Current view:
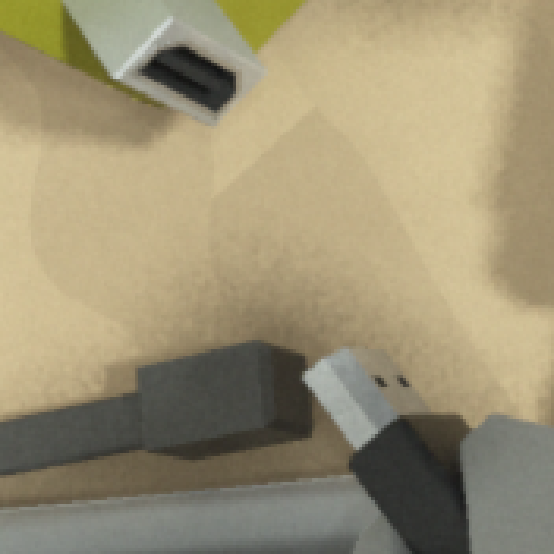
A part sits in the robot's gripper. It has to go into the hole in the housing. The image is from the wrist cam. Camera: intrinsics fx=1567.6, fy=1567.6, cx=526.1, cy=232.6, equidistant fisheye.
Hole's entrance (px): (194, 76)
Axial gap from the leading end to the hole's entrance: 38.8 mm
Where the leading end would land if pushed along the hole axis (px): (162, 94)
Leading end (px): (348, 361)
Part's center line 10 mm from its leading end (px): (410, 444)
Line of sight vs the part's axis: 75 degrees
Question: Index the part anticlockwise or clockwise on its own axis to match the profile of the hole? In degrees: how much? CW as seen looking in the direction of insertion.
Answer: 1 degree anticlockwise
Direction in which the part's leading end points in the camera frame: [-0.61, -0.75, 0.25]
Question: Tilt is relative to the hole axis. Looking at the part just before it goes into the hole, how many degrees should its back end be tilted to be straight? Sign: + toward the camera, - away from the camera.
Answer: +11°
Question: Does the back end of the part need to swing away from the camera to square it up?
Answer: No
